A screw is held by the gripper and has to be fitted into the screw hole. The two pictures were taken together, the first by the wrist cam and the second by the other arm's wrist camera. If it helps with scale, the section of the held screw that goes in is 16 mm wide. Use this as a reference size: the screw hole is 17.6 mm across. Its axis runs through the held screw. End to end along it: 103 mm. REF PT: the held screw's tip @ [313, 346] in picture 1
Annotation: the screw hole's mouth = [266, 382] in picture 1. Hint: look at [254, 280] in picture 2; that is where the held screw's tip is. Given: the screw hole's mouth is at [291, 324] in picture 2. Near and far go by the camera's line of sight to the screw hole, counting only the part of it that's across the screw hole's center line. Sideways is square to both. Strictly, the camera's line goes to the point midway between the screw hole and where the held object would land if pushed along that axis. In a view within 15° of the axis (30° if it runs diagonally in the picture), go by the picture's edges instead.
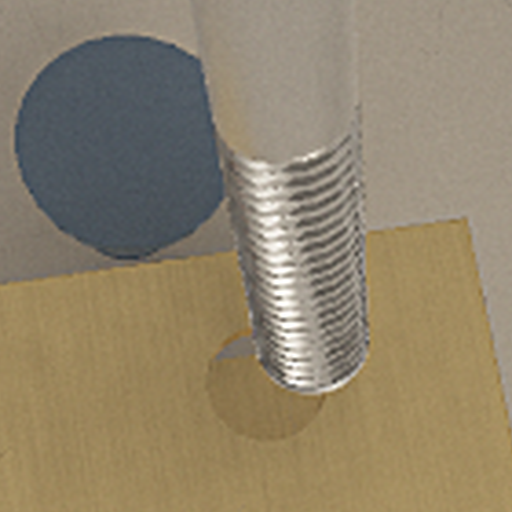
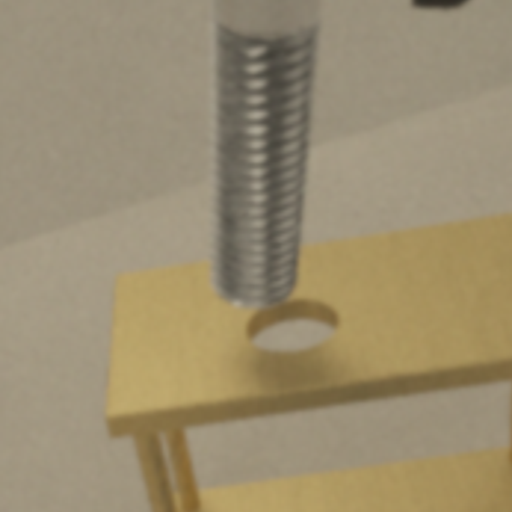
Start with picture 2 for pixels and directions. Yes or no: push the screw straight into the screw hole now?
No. Swing the screw's back end 8° left and 15° to the far side, pivoting on its tip. Shift the screw 5.7 mm right and 1.3 mm to the far side. Then slide it straight in.
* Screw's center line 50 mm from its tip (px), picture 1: [286, 119]
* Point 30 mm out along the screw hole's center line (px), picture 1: [290, 321]
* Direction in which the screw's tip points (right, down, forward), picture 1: [0.12, 0.39, 0.91]
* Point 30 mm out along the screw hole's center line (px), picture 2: [272, 174]
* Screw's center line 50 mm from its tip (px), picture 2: [265, 23]
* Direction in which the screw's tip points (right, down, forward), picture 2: [0.00, 0.58, 0.81]
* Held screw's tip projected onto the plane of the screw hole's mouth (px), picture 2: [261, 332]
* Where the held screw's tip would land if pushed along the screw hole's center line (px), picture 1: [302, 367]
